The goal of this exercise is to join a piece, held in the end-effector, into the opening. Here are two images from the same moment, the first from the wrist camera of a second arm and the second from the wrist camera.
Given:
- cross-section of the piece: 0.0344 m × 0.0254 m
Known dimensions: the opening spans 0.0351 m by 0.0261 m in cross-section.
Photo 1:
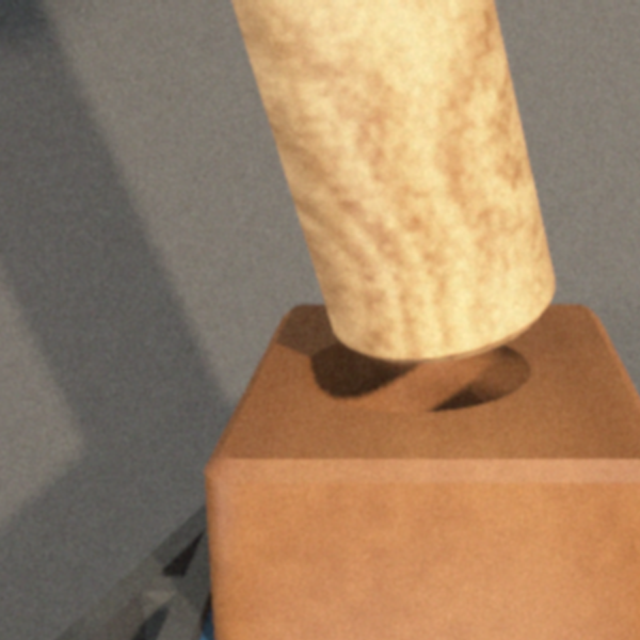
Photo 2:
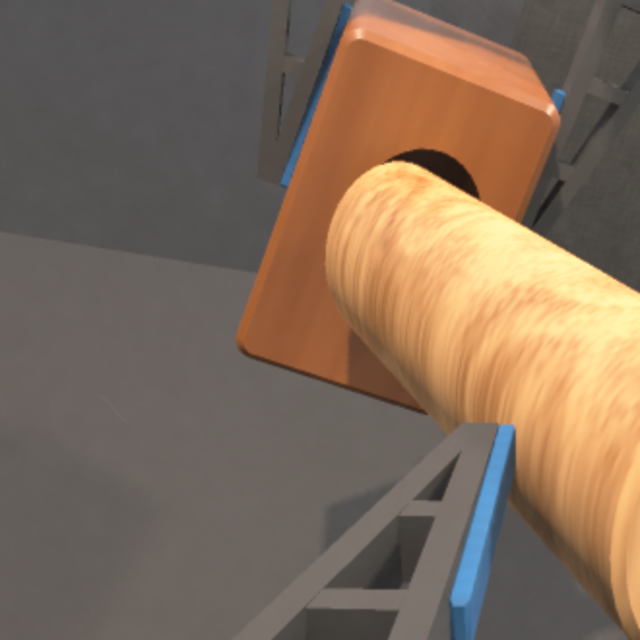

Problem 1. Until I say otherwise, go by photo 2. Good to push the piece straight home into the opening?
Not yet. Swing the piece's rear end 15.9° left and 3.4° away from the camera, pivoting on its tip. Turn it 13.6° clockwise, as seen from its rear end. Move the piece 3.7 mm right and 1.5 mm towards the camera. Then push it straight in.
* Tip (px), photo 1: (443, 307)
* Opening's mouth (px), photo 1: (416, 367)
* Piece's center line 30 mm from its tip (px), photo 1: (373, 44)
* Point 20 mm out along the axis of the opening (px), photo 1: (415, 189)
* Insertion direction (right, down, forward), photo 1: [0.00, 0.95, 0.33]
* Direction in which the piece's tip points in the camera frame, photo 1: [0.24, 0.86, 0.45]
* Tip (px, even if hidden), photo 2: (391, 251)
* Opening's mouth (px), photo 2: (411, 235)
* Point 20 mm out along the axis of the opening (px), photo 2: (411, 264)
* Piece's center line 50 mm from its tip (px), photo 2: (476, 321)
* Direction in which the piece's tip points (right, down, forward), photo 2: [-0.42, -0.28, 0.86]
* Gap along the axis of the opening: 6.3 mm
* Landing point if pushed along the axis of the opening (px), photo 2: (391, 242)
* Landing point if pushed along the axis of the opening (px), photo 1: (443, 361)
